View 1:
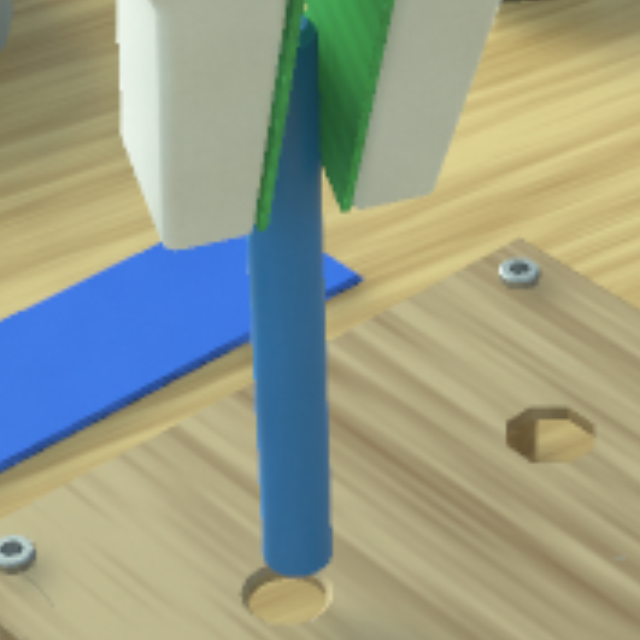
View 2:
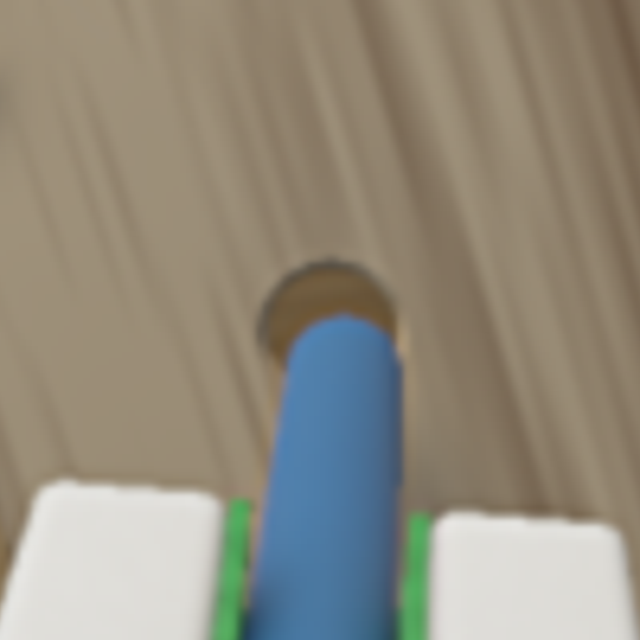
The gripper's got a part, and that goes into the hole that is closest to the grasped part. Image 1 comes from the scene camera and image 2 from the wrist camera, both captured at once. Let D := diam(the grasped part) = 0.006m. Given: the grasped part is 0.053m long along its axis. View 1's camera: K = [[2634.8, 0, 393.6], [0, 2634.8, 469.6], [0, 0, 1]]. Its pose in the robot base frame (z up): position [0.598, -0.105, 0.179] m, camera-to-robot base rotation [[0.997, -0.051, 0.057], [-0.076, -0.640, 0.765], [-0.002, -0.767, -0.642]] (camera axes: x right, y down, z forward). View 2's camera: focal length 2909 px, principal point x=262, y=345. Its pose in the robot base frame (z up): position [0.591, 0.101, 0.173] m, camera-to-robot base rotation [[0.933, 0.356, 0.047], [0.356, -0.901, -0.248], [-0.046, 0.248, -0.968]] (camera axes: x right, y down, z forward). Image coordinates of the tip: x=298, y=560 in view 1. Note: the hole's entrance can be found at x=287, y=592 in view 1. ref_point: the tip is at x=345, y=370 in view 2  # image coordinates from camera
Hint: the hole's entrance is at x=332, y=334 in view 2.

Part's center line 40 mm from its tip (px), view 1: x=282, y=170
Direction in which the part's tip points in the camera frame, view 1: [0.01, 0.77, 0.64]
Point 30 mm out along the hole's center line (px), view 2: x=316, y=503
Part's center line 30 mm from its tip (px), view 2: x=329, y=551
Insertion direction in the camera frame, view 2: [0.05, -0.25, 0.97]
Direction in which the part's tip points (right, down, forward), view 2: [0.05, -0.25, 0.97]
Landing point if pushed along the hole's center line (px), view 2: x=346, y=349
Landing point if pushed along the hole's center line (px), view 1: x=299, y=596
